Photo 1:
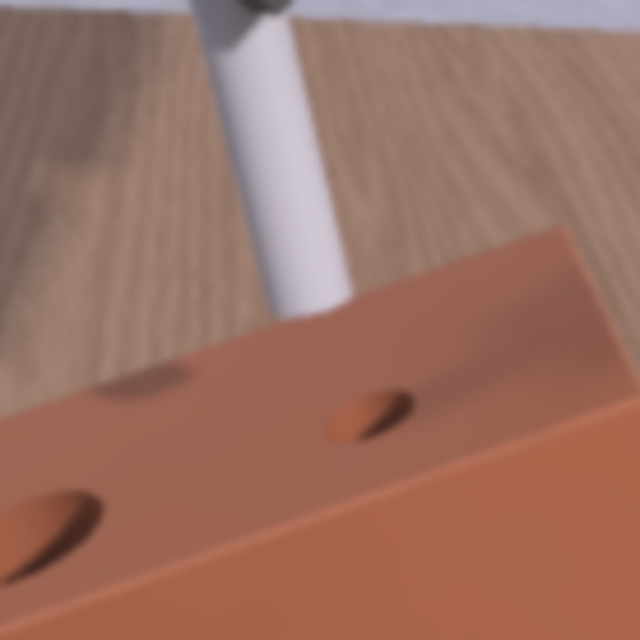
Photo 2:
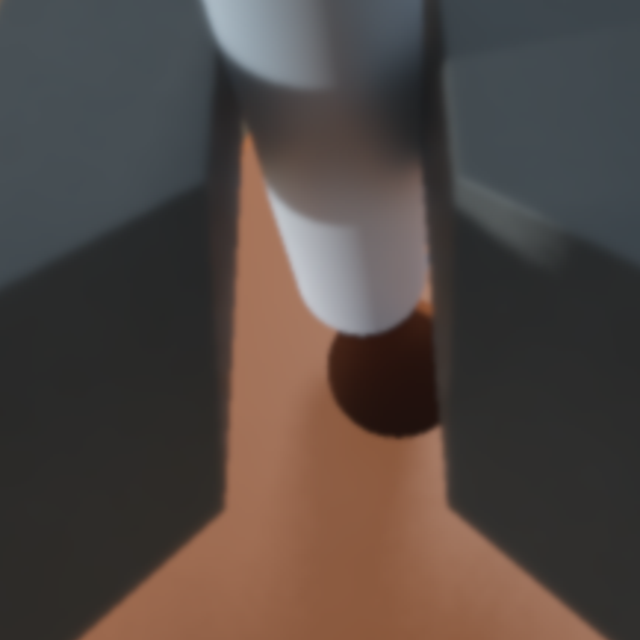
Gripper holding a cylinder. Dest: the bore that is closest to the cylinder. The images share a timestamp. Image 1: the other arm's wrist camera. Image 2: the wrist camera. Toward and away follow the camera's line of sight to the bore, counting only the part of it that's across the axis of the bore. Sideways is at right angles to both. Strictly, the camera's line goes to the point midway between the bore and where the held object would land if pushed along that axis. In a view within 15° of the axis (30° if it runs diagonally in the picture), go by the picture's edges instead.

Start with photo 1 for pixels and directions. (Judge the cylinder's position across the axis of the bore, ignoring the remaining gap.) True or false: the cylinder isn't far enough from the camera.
True
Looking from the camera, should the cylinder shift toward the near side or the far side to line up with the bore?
Far side
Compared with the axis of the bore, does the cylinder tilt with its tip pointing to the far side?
No
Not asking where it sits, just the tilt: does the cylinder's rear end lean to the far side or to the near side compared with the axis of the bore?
Far side
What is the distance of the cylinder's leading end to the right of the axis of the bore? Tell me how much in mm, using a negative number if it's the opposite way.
-1.0
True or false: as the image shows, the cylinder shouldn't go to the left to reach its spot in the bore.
True
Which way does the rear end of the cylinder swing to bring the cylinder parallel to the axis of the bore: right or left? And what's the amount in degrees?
8° left
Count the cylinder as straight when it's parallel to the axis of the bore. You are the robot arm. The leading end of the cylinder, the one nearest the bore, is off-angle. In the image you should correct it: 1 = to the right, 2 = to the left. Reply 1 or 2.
1
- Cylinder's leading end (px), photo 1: (310, 301)
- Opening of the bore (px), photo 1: (369, 416)
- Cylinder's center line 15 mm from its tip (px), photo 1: (269, 136)
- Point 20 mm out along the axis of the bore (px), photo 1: (290, 224)
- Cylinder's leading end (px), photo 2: (361, 267)
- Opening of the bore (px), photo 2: (398, 366)
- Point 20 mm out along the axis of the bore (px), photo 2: (378, 245)
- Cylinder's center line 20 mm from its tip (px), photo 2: (346, 180)
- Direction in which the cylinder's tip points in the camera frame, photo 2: [0.05, 0.41, 0.91]
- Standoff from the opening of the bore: 13.3 mm
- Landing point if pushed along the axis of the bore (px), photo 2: (376, 345)
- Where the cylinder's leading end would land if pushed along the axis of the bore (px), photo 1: (362, 427)
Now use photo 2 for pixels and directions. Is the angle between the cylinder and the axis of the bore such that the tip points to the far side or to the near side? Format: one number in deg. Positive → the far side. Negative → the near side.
+9
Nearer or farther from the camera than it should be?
farther
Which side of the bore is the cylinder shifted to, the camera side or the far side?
The far side, 1.6 mm.
